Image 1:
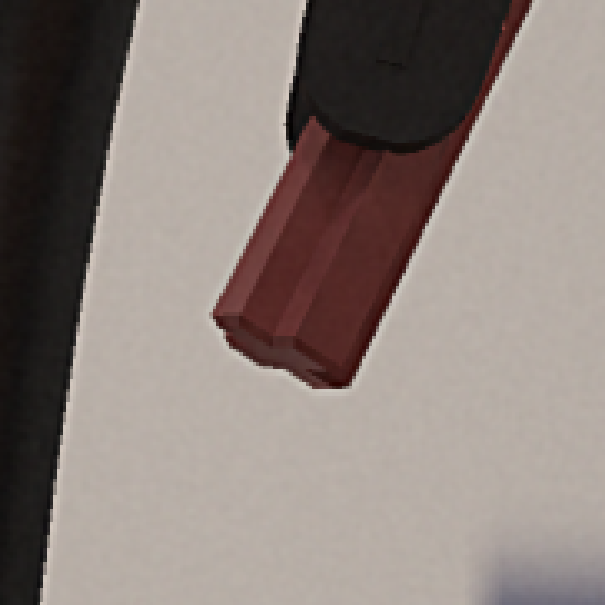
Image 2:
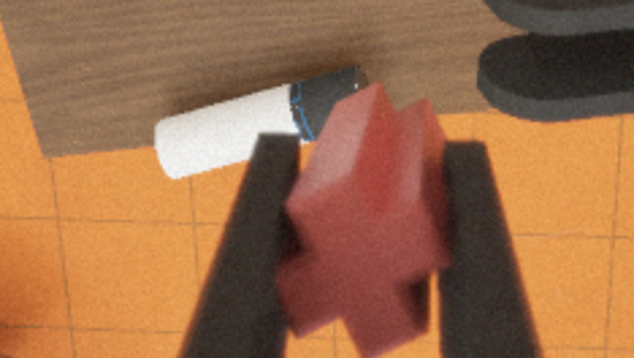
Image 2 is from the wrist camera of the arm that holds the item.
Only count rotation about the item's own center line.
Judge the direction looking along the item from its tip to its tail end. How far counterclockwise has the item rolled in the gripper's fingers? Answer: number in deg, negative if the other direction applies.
-29.1

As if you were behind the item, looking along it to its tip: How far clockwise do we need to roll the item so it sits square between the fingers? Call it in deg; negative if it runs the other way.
29.1

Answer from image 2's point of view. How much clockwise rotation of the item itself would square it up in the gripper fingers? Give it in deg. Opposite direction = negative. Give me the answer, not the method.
29.1

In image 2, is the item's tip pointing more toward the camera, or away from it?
away
